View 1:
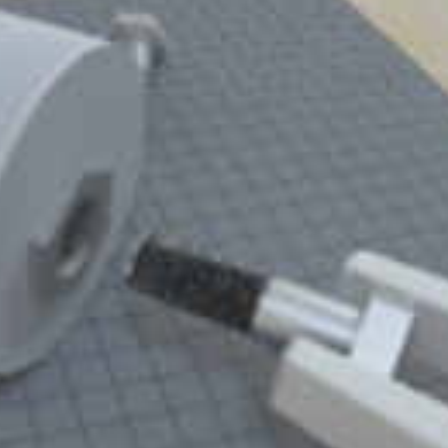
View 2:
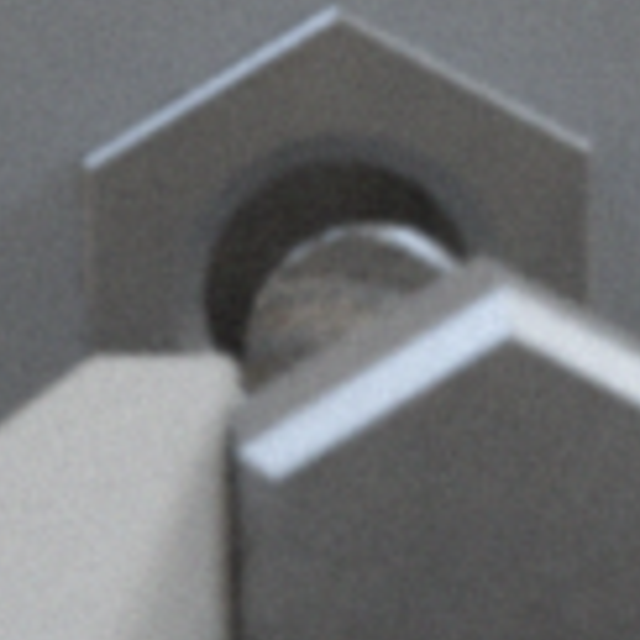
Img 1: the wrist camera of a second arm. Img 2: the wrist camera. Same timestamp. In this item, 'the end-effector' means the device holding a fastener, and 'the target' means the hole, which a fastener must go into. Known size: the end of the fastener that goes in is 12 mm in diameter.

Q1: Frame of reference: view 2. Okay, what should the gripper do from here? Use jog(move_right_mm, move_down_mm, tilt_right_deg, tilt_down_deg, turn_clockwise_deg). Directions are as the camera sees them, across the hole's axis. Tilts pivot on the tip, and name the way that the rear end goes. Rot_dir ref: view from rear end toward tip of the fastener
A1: jog(-0.2, -0.2, 0, 0, 0)
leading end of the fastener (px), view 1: (138, 258)
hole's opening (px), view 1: (80, 235)
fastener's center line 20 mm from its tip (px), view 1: (242, 299)
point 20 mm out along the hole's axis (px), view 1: (180, 275)
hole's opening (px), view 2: (342, 301)
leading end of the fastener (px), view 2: (371, 348)
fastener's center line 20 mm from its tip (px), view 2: (420, 434)
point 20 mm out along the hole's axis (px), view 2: (385, 378)
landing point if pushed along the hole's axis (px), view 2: (347, 305)
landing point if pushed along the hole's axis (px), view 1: (81, 235)
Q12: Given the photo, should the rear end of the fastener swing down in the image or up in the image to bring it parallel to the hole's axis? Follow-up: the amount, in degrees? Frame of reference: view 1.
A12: 0°
